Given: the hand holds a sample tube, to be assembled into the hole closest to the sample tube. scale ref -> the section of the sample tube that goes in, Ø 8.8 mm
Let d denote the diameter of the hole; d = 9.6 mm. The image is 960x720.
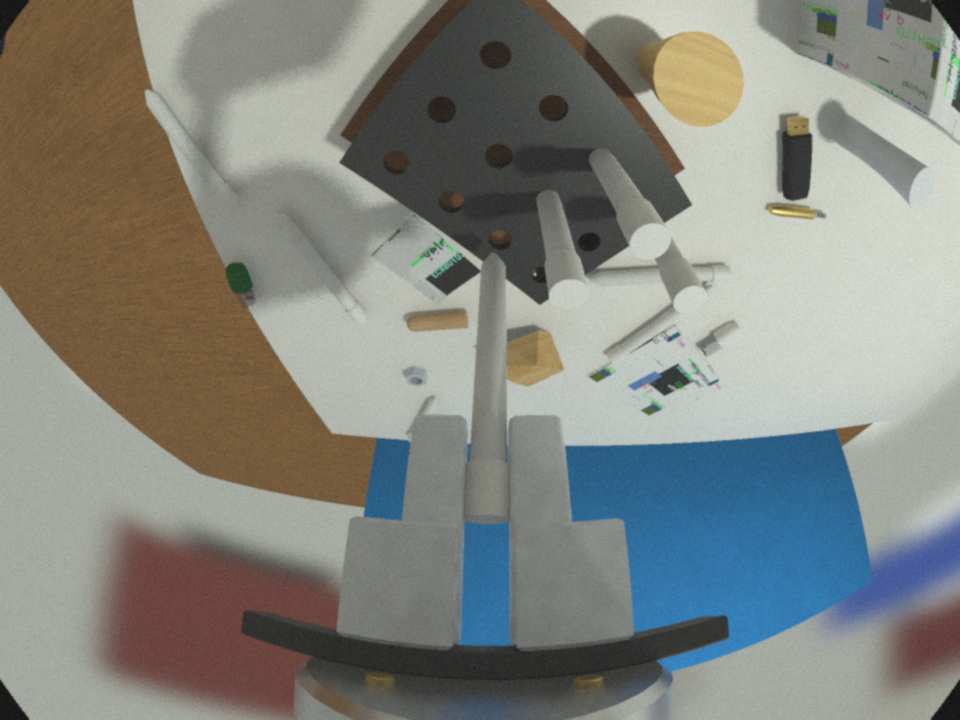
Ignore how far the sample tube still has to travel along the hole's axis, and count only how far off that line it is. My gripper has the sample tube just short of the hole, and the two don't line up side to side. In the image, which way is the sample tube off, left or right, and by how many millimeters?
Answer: Left, 2.7 mm
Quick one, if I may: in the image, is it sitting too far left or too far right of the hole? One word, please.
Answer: left
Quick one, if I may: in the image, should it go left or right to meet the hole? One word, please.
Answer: right
